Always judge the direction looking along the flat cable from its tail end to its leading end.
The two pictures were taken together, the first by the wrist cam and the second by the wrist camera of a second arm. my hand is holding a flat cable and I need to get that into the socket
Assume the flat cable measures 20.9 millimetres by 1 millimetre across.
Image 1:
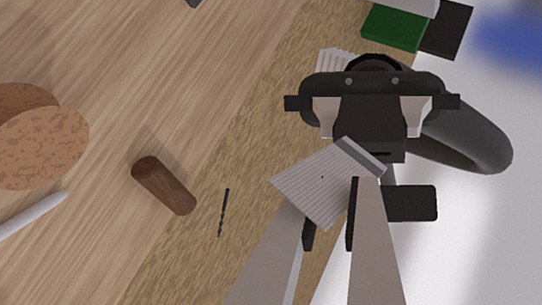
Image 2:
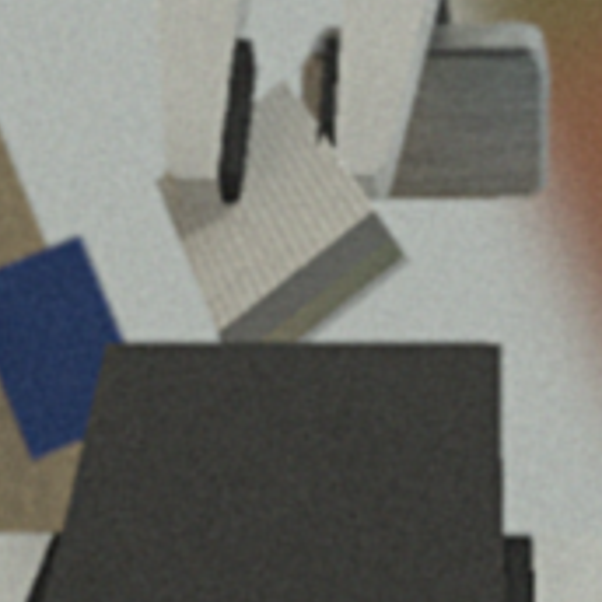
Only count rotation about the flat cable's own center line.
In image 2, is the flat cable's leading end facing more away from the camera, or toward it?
Toward
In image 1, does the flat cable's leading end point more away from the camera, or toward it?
Away
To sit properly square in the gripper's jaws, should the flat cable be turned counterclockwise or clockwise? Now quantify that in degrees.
Counterclockwise, 31.7°
